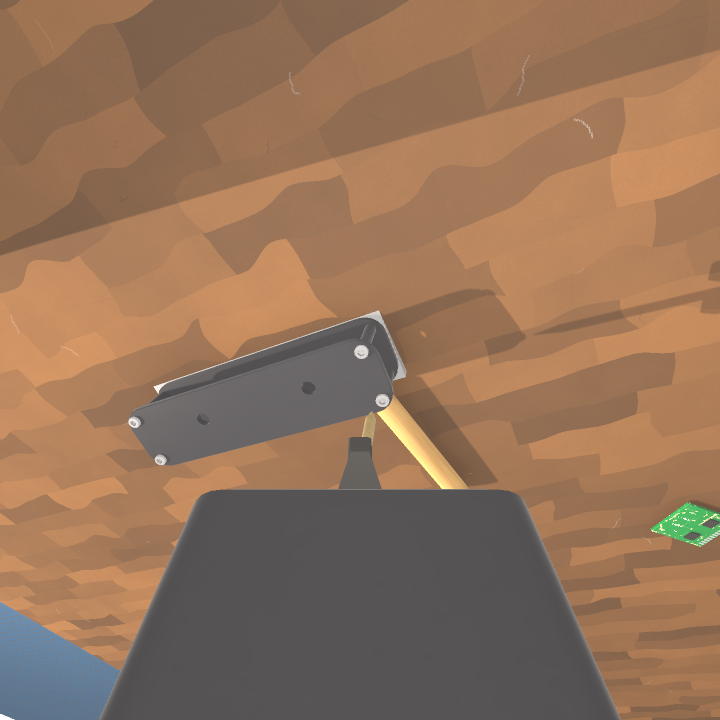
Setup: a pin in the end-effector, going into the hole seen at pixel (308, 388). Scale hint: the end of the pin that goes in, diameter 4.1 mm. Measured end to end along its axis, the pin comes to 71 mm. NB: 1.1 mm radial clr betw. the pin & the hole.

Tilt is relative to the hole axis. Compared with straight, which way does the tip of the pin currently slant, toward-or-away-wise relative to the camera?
Away from the camera
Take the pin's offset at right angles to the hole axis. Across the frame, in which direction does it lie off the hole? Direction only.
right
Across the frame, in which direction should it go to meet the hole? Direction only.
left
